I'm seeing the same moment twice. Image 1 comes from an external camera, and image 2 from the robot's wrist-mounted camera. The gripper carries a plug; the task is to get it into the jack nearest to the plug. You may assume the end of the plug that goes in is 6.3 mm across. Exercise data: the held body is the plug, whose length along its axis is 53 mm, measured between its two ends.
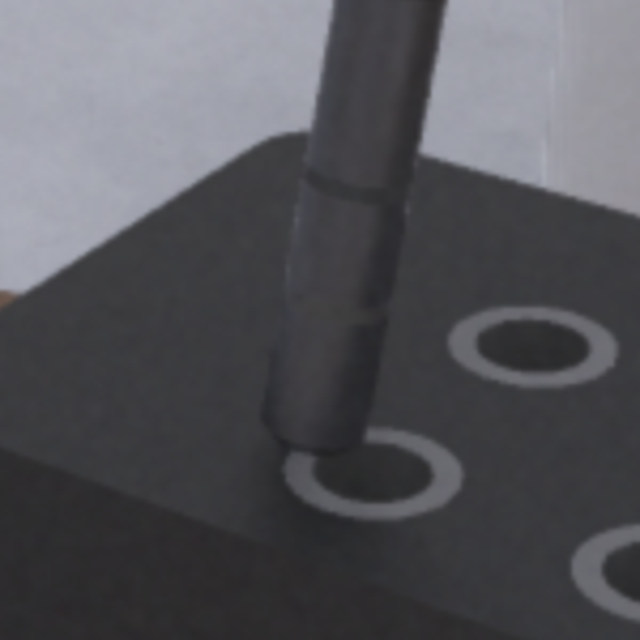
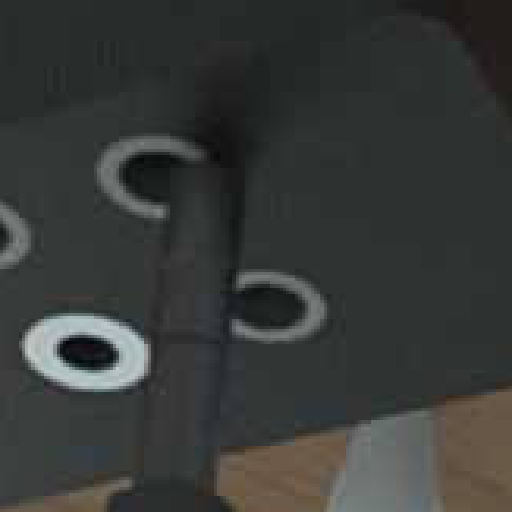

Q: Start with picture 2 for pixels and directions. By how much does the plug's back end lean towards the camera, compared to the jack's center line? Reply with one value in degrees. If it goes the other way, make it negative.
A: -9

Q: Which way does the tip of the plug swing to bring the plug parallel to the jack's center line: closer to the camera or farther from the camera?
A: Farther

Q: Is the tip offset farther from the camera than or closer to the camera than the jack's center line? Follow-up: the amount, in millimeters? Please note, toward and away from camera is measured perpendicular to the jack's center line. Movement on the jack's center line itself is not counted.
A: 2.3 mm closer

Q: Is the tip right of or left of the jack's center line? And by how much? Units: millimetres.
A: 3.9 mm right

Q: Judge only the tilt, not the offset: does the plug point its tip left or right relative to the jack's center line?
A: Left
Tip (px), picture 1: (311, 439)
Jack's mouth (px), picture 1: (373, 472)
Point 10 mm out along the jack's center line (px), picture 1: (377, 322)
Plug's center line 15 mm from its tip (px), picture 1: (353, 207)
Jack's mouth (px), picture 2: (160, 178)
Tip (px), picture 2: (210, 172)
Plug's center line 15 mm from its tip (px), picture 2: (191, 333)
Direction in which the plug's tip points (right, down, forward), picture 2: [-0.01, -0.87, 0.50]
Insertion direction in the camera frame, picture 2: [-0.02, -0.77, 0.64]
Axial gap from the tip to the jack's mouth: 0.5 mm
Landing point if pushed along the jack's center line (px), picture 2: (210, 168)
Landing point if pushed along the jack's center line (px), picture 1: (311, 447)

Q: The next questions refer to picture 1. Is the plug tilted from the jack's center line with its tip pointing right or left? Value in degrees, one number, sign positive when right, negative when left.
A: -8

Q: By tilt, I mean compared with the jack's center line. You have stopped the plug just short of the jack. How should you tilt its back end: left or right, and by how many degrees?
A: Left, 8°
